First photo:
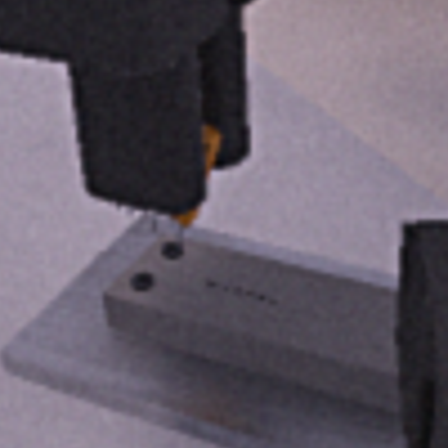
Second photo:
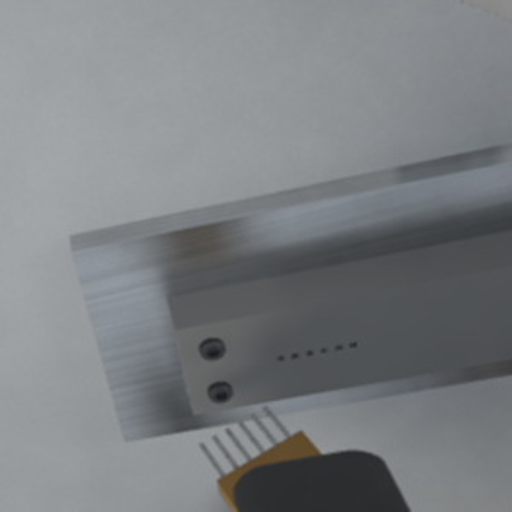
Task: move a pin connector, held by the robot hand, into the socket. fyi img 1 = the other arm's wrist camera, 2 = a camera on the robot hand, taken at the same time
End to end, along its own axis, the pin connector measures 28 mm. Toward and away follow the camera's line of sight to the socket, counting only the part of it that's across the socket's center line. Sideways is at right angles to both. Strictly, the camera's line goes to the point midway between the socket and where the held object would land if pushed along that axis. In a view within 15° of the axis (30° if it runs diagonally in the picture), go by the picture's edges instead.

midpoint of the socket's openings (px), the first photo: (242, 292)
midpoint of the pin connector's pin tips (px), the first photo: (148, 225)
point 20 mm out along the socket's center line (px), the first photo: (236, 197)
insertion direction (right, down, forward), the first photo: [0.01, 0.86, 0.51]
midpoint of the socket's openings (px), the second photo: (316, 352)
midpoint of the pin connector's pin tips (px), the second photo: (233, 425)
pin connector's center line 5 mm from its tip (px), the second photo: (252, 451)
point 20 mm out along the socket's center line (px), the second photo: (368, 453)
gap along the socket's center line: 10.6 mm
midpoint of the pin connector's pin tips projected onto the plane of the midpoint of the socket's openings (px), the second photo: (216, 375)
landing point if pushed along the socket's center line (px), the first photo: (153, 272)

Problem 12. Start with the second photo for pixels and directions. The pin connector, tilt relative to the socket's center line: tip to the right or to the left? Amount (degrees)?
19 degrees left

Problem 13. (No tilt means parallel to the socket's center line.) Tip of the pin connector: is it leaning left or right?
Left.

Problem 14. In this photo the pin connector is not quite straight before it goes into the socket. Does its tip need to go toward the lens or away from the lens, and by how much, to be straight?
Away from the lens, 11°

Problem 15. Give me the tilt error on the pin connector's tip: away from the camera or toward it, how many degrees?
Toward the camera, 11°

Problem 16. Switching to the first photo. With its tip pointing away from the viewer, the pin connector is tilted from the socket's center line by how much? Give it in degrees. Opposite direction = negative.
17

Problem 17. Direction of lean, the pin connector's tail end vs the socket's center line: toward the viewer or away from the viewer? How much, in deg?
17 degrees toward

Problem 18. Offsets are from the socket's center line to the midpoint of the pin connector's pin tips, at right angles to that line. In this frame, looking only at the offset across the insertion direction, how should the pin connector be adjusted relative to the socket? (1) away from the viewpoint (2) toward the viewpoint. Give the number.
2
